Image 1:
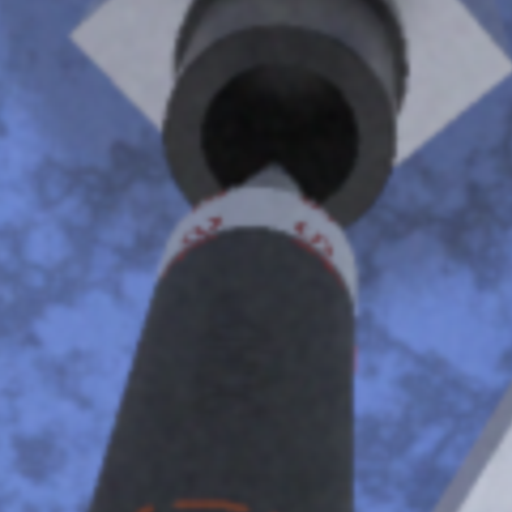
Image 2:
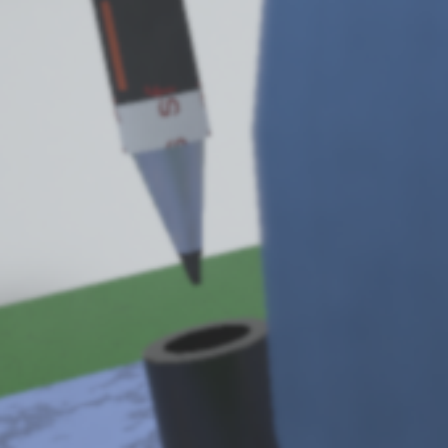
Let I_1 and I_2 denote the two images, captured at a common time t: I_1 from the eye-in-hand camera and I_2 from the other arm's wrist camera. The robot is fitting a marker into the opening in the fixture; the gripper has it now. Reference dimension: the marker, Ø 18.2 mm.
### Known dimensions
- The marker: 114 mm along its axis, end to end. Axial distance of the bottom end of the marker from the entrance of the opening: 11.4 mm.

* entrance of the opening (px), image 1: (280, 139)
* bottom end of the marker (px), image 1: (274, 172)
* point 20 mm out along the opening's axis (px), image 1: (270, 199)
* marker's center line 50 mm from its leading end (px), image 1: (243, 378)
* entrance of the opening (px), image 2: (207, 338)
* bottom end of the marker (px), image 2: (196, 284)
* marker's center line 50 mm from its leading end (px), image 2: (147, 44)
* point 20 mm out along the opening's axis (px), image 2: (188, 244)
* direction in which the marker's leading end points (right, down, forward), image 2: [0.19, 0.98, 0.07]
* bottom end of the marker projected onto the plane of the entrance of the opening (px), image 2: (207, 338)
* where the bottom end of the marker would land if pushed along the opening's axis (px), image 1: (280, 139)
